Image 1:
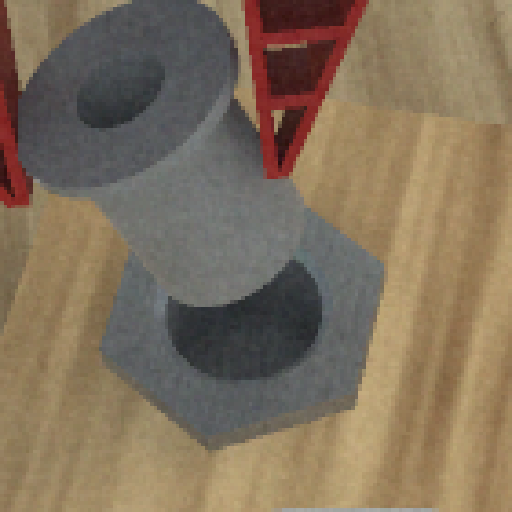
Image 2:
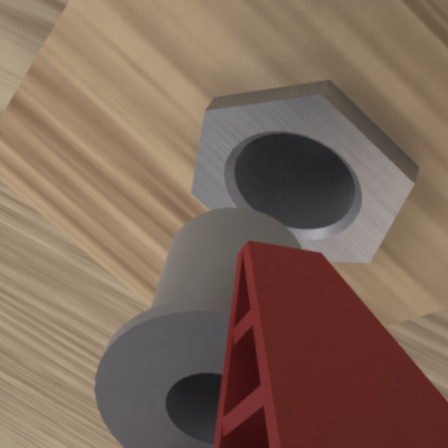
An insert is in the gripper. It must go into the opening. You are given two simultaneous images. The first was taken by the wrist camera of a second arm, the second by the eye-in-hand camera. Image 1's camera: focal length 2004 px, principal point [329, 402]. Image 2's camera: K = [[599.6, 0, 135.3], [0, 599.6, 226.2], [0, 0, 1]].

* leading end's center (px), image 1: [229, 237]
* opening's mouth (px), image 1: [242, 306]
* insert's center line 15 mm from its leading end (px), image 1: [173, 162]
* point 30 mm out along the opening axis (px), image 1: [220, 178]
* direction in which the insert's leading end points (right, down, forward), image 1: [0.40, 0.53, 0.75]
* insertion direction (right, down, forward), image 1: [0.05, 0.47, 0.88]
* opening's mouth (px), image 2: [289, 189]
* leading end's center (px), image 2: [235, 267]
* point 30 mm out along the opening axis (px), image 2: [225, 323]
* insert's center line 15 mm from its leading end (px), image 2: [226, 332]
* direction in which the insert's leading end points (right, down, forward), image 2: [0.22, -0.50, 0.84]
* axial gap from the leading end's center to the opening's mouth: 20.6 mm
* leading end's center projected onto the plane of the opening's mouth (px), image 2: [277, 182]
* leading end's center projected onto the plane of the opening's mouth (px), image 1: [244, 321]
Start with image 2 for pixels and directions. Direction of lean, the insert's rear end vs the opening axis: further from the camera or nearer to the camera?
nearer
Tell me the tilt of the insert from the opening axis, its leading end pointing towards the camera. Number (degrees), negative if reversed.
-19
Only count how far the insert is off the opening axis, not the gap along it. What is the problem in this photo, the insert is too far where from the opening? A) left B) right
A
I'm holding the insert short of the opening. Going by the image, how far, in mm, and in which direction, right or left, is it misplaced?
2.3 mm, left
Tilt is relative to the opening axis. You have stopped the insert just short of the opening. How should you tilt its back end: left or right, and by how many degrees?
Left, 11°
